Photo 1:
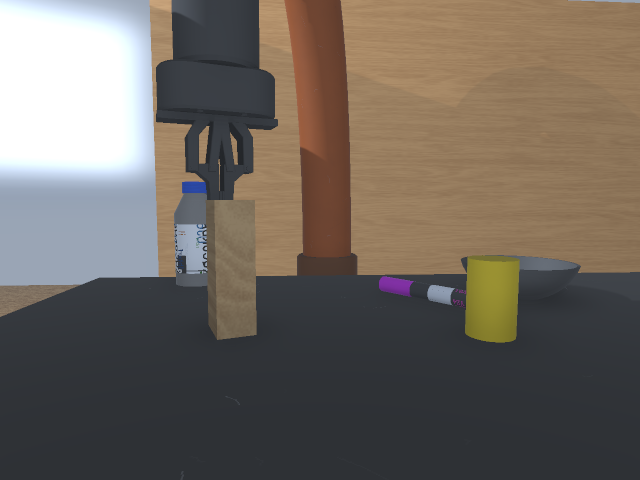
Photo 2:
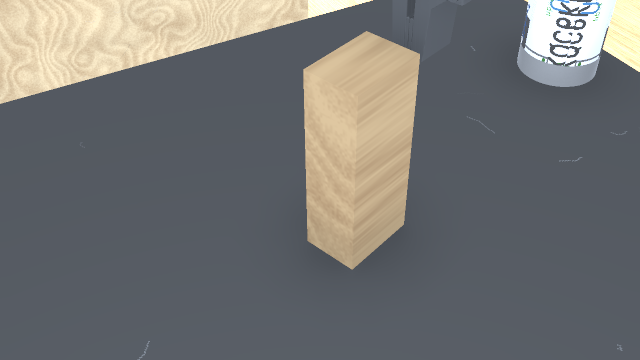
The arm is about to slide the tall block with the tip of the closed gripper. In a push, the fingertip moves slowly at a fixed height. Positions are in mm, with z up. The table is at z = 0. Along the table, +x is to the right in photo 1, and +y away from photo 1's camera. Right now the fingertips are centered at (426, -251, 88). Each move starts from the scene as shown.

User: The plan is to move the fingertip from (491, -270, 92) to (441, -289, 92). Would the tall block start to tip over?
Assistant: Yes.

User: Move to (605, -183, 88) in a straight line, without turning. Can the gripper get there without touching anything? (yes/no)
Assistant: yes

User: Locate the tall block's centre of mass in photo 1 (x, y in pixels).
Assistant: (230, 265)

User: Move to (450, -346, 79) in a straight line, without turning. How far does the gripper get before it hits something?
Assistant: About 12 mm

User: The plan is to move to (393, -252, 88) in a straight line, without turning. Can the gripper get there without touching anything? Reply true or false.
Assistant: true

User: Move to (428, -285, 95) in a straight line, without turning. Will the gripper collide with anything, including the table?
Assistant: Yes.

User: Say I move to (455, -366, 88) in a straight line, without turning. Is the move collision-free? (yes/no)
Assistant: no
